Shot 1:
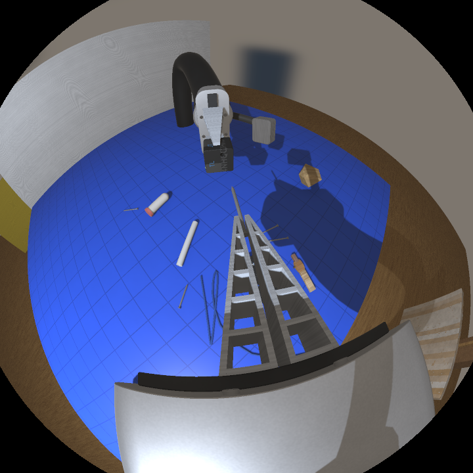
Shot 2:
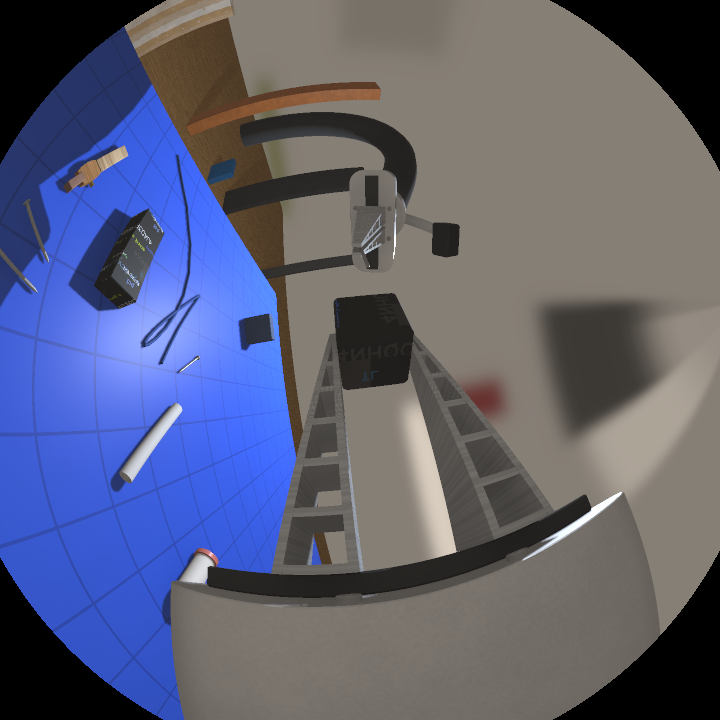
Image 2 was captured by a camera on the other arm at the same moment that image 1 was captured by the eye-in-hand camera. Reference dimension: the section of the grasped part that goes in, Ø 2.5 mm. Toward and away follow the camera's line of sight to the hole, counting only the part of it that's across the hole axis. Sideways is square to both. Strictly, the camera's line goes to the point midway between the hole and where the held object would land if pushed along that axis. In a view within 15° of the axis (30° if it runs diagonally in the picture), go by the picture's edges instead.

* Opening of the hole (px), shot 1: [222, 154]
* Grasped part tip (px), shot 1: [231, 186]
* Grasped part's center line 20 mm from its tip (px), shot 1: [237, 204]
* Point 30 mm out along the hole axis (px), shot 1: [225, 171]
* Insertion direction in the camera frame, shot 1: [-0.14, -0.85, 0.50]
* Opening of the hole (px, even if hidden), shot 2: [382, 314]
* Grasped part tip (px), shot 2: [368, 267]
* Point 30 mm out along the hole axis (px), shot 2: [372, 286]
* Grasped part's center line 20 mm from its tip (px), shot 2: [363, 255]
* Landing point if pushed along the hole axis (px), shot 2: [384, 308]
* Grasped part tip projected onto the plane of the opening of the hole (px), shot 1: [225, 153]

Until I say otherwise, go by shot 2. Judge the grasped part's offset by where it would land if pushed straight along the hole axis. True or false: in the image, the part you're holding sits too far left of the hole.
False

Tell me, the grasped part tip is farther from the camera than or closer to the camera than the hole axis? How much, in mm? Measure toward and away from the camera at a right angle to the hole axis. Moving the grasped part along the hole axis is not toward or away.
2.8 mm closer

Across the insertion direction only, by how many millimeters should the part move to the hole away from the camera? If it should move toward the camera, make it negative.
+2.8 mm

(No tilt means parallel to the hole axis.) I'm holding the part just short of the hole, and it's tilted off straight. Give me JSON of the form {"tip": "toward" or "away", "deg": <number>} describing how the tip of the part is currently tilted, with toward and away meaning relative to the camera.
{"tip": "away", "deg": 4}

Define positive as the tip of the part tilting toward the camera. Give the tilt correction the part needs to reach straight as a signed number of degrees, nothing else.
4

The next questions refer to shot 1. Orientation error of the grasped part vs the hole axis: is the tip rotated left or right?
Left
